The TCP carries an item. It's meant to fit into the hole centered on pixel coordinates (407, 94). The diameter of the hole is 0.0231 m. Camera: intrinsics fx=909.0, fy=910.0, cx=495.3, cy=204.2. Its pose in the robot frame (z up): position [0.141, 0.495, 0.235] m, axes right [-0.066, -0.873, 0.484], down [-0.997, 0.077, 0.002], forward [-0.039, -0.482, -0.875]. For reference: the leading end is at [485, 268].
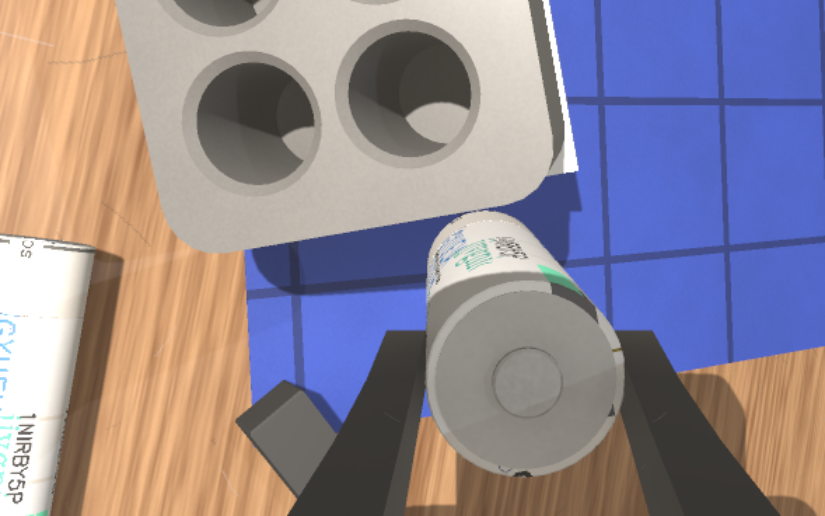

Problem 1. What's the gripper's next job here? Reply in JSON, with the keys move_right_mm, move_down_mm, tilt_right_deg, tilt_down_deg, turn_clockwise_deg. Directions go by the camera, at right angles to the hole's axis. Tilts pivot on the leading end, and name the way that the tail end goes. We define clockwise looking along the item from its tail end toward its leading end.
{"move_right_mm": -14.9, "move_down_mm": -30.9, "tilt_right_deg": -10, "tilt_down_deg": 2, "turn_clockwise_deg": 0}
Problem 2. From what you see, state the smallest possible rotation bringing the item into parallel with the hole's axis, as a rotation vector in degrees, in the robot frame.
[-11, -1, 0]
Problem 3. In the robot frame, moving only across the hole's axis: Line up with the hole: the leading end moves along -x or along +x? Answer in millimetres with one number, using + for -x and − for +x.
-31.9
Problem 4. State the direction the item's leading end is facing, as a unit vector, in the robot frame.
[0.06, -0.42, -0.90]
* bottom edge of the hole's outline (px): [407, 158]
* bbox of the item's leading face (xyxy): [427, 210, 543, 325]
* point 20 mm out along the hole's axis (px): [381, 95]
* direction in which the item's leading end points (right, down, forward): [-0.07, -0.10, 0.99]
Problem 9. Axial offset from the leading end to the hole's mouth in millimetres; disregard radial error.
Can't tell exactly from nearly end-on: roughly 0 to 18 mm. A side view would help.
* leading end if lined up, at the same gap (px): [402, 94]
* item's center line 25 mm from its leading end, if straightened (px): [465, 299]
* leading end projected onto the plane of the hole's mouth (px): [488, 263]
